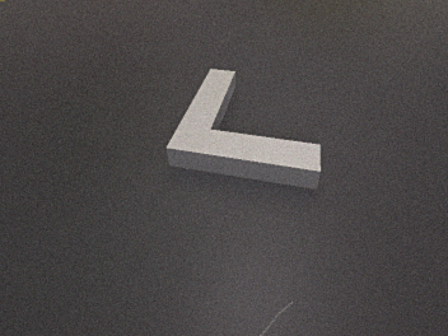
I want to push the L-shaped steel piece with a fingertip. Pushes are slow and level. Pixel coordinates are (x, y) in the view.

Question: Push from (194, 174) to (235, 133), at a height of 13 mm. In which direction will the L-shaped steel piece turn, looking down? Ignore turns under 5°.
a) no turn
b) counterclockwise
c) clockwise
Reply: b
